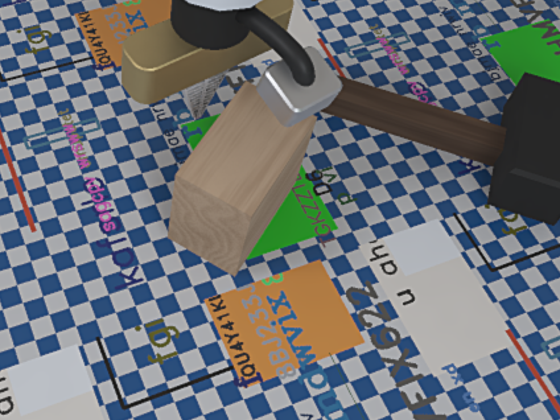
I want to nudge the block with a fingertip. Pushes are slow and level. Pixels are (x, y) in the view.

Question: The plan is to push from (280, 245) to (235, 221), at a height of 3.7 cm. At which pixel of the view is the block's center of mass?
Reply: (240, 179)

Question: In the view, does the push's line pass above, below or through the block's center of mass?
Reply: Below it

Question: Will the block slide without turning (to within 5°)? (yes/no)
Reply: no
